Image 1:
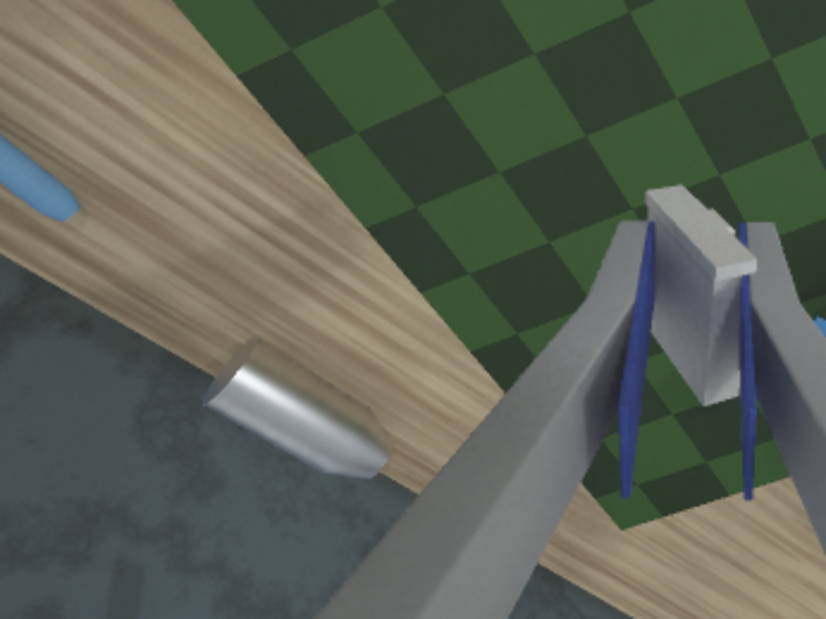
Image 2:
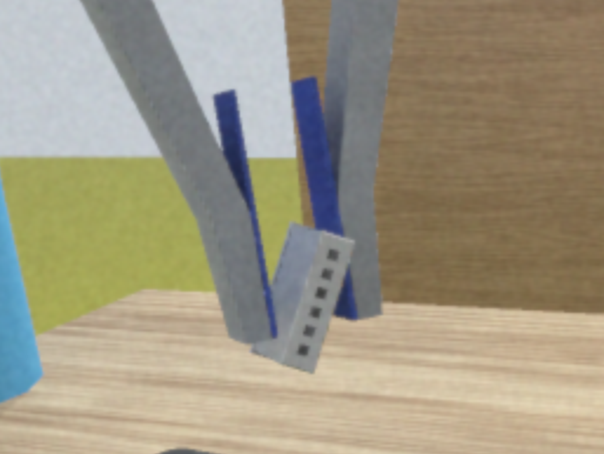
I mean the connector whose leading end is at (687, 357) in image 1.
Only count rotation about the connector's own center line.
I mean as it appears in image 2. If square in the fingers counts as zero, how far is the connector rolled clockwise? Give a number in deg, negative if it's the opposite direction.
28

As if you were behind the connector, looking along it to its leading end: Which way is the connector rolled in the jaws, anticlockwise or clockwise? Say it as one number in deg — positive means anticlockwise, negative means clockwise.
28
